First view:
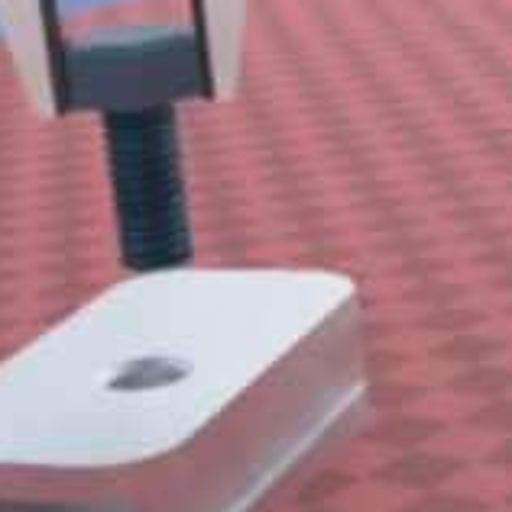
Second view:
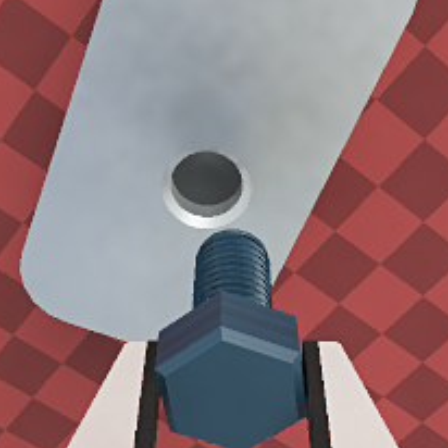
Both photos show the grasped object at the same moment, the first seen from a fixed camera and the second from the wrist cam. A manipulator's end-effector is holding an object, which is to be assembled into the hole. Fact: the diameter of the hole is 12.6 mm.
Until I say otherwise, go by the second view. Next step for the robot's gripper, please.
Move the object 5 mm left and 3 mm toward the camera. Then slide it straight in.
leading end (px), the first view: (158, 261)
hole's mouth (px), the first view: (145, 372)
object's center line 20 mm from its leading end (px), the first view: (140, 133)
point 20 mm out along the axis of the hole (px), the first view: (128, 249)
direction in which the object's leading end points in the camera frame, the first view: [0.09, 0.94, 0.32]
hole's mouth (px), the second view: (206, 188)
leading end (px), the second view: (232, 260)
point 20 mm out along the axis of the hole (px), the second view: (203, 247)
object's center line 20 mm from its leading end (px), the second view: (232, 332)
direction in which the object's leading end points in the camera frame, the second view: [0.00, -0.60, 0.80]
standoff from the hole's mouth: 19 mm
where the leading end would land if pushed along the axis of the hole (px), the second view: (232, 205)
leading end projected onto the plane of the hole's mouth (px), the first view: (173, 377)
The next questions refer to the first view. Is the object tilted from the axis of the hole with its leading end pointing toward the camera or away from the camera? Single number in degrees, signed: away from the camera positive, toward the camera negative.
0
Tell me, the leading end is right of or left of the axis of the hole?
right
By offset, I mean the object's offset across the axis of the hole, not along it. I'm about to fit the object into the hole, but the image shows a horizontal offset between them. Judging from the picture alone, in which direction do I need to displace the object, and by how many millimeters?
Left, 4 mm.
